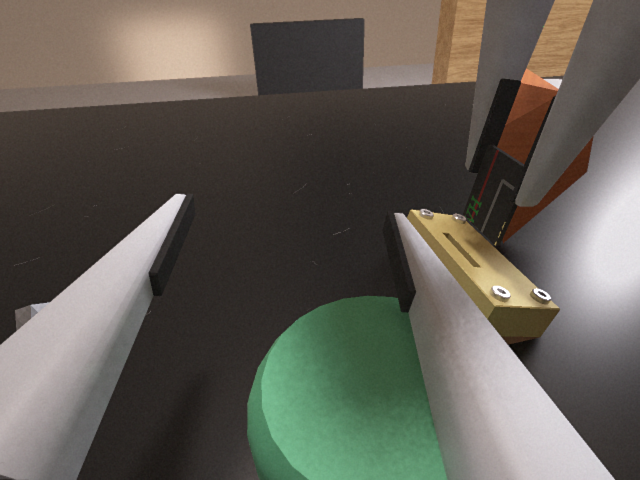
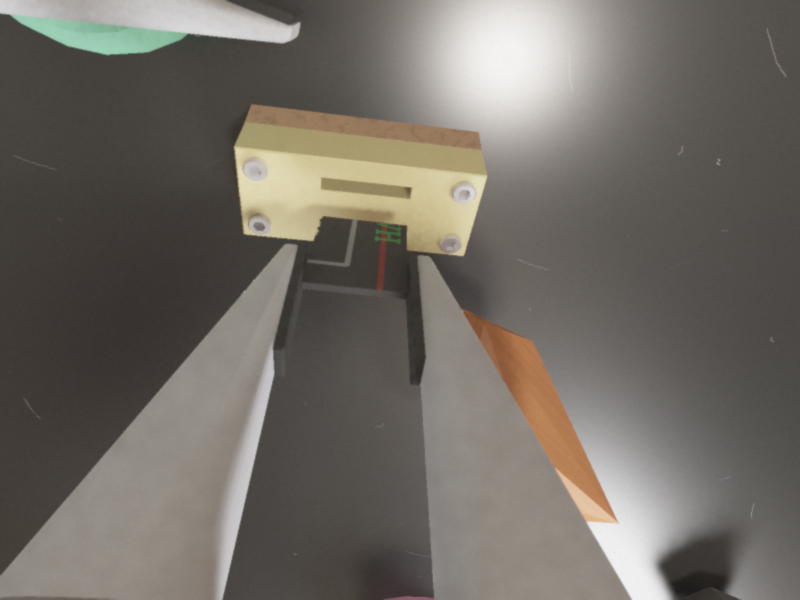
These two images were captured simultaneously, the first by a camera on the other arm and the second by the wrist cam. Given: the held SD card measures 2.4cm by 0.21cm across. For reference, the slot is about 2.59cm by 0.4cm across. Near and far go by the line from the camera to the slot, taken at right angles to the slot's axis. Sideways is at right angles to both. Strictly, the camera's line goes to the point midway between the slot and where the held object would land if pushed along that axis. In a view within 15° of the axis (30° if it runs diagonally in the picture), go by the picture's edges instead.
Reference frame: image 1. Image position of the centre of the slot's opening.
(460, 248)
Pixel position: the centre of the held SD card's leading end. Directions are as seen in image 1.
(480, 229)
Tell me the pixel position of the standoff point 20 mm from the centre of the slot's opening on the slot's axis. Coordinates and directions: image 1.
(482, 207)
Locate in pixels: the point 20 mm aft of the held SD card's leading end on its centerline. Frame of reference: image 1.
(497, 185)
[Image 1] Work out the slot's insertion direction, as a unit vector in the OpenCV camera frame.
[-0.25, 0.84, 0.48]
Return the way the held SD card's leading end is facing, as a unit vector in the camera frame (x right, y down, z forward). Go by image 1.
[-0.11, 0.82, 0.56]
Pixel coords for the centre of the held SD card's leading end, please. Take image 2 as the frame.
(363, 223)
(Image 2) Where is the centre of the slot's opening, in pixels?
(366, 188)
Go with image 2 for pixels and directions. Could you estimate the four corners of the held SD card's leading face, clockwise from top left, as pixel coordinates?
(320, 215), (407, 224), (406, 231), (320, 221)
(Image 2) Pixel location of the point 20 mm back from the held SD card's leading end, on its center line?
(358, 262)
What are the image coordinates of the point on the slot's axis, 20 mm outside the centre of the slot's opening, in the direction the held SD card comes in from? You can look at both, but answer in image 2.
(362, 232)
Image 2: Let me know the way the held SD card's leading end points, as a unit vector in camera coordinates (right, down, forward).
[0.02, -0.59, 0.80]
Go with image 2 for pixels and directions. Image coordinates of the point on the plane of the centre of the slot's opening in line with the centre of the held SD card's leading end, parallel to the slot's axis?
(365, 202)
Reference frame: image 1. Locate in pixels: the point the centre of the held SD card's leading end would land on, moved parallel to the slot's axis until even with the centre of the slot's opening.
(469, 249)
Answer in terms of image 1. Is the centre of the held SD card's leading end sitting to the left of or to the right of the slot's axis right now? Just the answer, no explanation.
Right
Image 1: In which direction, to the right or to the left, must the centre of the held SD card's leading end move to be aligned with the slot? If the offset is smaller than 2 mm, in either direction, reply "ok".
Left
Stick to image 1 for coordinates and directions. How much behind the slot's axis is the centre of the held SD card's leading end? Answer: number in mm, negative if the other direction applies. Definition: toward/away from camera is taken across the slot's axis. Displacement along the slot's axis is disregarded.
3.3
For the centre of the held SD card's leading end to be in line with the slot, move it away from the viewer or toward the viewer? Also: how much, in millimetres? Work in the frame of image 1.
3.3 mm toward
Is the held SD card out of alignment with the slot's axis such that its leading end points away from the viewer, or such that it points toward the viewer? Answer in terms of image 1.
Away
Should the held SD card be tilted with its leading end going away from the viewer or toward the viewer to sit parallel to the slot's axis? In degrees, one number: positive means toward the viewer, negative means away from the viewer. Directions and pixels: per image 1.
8
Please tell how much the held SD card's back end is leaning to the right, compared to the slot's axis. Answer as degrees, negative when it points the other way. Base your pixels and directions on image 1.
-5
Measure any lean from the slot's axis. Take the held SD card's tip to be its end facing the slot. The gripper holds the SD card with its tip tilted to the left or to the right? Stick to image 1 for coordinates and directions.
The tip is tilted to the right.
